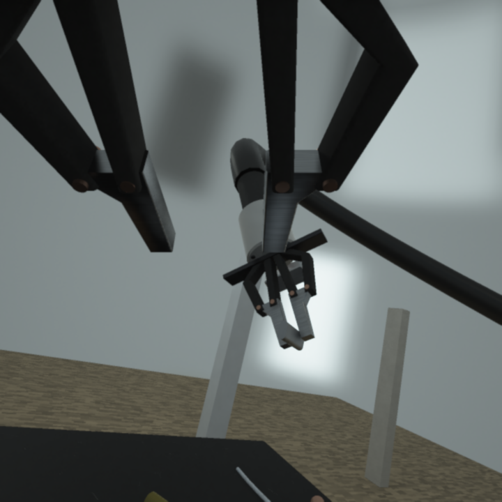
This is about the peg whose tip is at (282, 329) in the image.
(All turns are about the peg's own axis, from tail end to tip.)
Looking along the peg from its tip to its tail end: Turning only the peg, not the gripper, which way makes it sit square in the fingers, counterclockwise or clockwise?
counterclockwise
